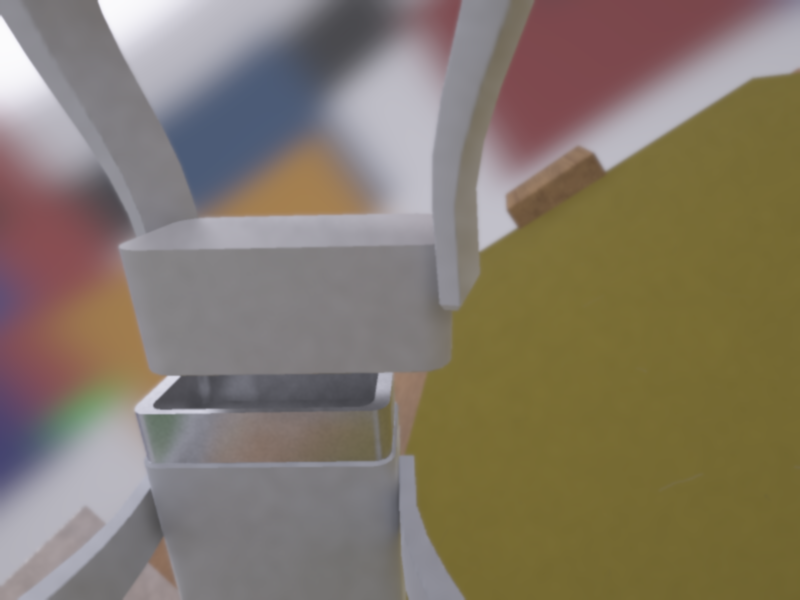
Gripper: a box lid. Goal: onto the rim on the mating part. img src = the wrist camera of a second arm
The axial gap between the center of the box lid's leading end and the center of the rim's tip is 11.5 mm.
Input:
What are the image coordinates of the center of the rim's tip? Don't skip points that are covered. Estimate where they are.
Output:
(274, 381)
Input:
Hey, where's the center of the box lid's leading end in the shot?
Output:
(310, 339)
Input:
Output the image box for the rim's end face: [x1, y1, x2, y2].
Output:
[126, 355, 394, 414]
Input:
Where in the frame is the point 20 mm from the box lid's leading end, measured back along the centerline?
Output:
(301, 249)
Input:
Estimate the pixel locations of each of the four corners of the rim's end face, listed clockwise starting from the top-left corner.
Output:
(126, 414), (185, 359), (394, 355), (388, 410)
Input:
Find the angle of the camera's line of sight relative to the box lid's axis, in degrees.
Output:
65°
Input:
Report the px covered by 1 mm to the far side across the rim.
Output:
2.0
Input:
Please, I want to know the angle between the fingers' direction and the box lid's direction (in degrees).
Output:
6°
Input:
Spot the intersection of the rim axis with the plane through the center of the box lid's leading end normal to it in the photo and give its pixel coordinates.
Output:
(267, 336)
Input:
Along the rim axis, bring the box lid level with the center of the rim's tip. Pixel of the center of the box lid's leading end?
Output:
(315, 385)
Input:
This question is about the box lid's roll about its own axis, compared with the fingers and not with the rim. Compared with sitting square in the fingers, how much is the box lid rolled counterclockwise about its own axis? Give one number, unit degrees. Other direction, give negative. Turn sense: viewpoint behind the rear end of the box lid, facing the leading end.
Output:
22
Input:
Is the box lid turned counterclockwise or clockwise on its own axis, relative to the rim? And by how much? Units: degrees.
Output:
Counterclockwise, 1°
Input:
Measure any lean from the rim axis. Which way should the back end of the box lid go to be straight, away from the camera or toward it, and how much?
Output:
Away from the camera, 2 degrees.
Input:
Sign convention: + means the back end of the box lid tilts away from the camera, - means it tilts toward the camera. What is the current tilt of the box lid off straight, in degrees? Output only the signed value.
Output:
-2
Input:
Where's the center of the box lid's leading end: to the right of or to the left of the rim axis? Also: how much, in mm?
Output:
Right, 9 mm
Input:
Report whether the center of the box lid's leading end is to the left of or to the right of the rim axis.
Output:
Right
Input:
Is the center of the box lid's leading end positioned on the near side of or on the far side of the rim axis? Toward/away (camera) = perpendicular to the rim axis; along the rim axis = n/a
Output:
Near side
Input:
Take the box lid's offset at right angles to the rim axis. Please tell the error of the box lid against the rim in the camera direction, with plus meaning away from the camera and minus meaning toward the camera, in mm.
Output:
-5 mm
